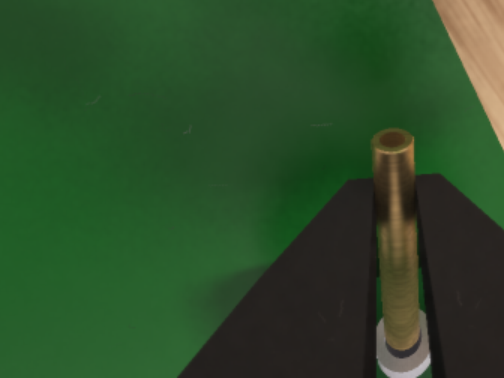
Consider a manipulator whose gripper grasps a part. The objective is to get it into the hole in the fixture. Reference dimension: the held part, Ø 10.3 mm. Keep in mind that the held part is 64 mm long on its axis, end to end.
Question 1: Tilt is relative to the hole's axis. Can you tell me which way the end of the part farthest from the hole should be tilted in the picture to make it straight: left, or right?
Left

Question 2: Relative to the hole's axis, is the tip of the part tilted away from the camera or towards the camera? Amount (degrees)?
Towards, 1°

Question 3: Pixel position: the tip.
(402, 330)

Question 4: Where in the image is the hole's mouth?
(403, 336)

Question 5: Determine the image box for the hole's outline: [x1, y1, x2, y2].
[385, 316, 421, 358]

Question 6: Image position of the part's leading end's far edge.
(397, 313)

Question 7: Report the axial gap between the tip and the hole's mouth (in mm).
3 mm

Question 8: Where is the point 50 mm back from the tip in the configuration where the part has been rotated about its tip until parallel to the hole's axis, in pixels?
(371, 195)

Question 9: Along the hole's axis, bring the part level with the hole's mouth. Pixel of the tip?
(403, 337)
